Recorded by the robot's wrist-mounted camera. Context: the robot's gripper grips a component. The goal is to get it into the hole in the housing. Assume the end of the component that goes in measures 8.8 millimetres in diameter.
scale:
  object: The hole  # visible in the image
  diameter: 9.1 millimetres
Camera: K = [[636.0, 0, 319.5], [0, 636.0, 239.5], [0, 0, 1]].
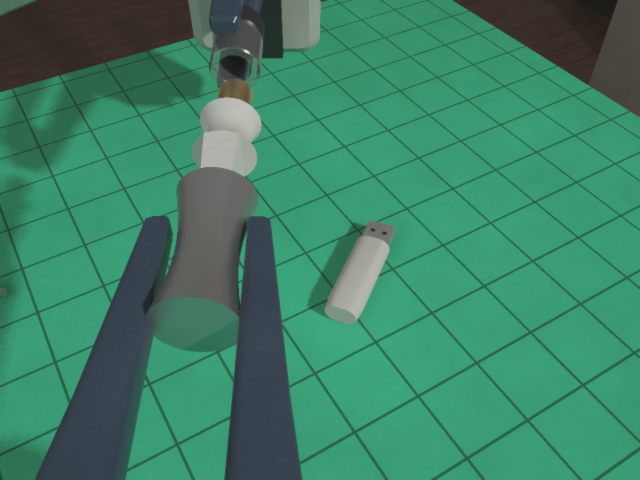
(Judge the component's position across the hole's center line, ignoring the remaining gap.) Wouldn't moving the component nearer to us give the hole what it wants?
No
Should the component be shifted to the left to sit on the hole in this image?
Yes
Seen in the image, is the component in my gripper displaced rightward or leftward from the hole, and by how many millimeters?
Rightward, 1.2 mm
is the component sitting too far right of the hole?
yes
